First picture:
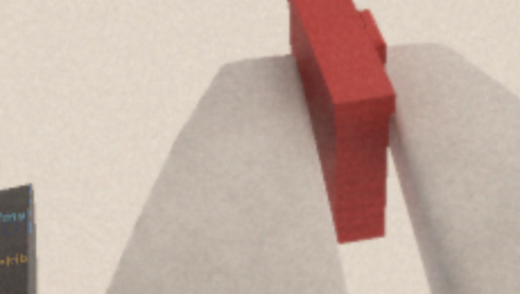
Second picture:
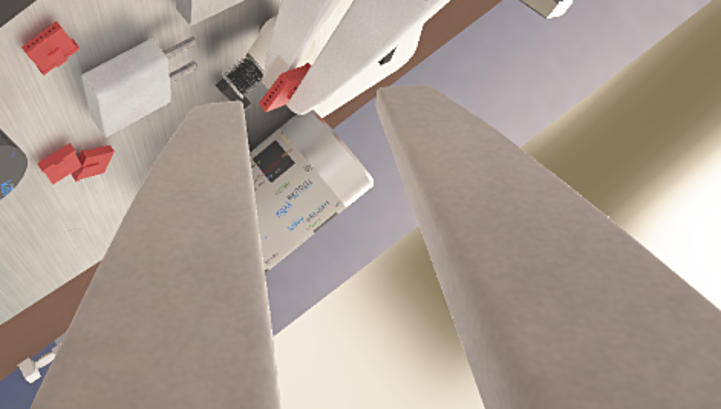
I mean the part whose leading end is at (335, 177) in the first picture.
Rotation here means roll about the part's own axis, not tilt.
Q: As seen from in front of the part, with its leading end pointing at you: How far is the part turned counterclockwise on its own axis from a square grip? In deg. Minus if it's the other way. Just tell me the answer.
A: -6

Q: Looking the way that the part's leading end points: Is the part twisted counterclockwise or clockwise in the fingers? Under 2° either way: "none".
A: counterclockwise

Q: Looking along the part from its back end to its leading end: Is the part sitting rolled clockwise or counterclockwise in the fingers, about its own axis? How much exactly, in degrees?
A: counterclockwise, 6°
